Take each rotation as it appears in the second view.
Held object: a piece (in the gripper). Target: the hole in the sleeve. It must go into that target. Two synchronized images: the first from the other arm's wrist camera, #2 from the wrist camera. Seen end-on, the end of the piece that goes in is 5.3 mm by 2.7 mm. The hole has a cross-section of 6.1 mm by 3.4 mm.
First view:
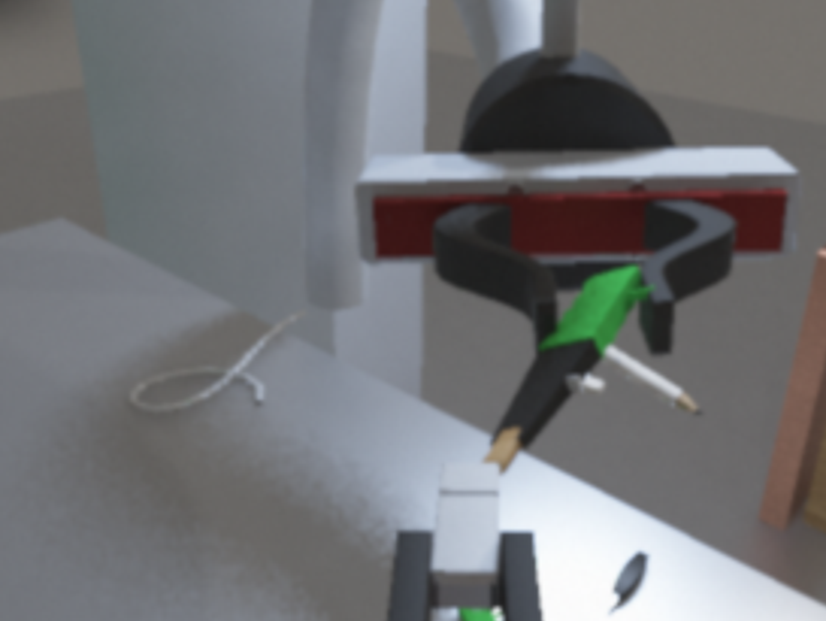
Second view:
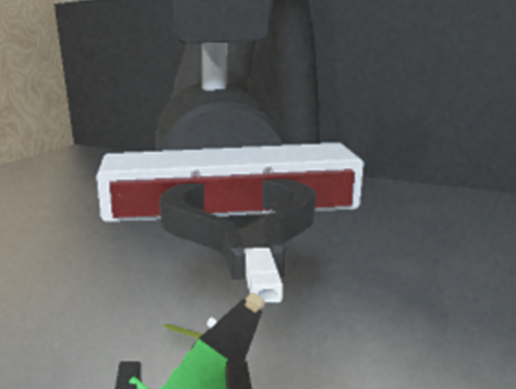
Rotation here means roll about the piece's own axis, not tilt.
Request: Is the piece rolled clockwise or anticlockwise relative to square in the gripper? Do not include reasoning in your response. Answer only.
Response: Clockwise
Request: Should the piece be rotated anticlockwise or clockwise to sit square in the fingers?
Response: Anticlockwise
